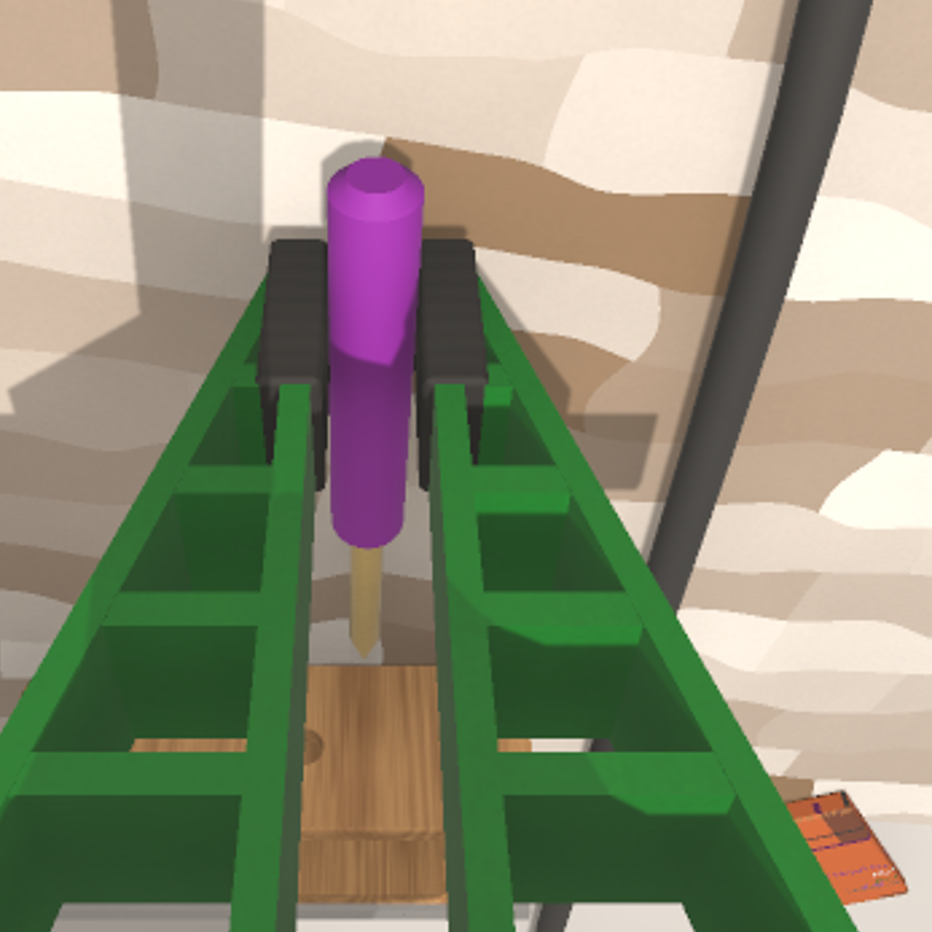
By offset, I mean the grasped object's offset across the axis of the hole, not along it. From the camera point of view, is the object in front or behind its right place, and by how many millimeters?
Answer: Behind, 9 mm

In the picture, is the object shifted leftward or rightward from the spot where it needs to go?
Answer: It's shifted rightward.

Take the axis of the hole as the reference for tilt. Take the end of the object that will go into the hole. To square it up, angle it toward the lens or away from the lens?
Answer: Toward the lens
